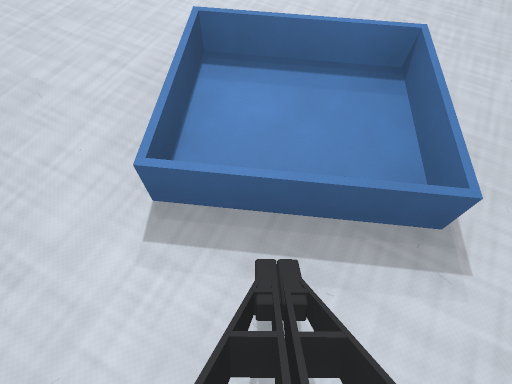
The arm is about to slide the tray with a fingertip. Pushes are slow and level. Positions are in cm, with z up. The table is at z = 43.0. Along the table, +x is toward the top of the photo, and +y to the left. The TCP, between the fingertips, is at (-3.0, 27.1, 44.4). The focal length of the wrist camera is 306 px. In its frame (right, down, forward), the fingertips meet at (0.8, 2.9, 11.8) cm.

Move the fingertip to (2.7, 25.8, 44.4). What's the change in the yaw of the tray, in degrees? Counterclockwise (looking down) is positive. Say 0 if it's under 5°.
0
